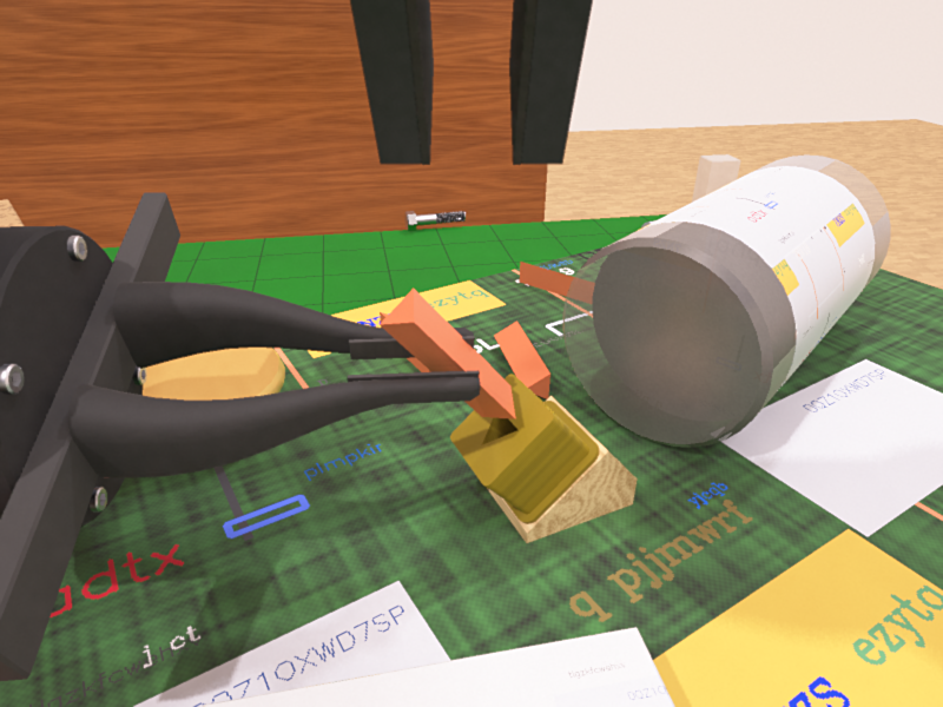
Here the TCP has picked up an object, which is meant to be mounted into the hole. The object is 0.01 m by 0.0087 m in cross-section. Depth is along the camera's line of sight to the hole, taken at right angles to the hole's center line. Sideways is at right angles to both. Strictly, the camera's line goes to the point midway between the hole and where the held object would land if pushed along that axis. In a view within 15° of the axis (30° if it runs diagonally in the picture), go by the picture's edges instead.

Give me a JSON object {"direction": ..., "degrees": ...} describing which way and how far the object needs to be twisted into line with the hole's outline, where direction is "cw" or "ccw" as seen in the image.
{"direction": "ccw", "degrees": 25.8}

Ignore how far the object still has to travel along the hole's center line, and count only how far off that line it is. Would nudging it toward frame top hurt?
Yes

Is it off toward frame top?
Yes

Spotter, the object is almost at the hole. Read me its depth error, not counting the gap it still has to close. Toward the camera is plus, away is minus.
+2 mm

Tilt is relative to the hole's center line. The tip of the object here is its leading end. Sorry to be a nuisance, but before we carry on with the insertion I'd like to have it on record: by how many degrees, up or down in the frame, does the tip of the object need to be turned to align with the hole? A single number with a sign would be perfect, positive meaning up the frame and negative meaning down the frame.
+2.1°

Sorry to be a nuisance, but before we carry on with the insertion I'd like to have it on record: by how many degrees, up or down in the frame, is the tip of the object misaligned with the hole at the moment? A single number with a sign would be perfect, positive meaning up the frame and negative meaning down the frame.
-2.1°
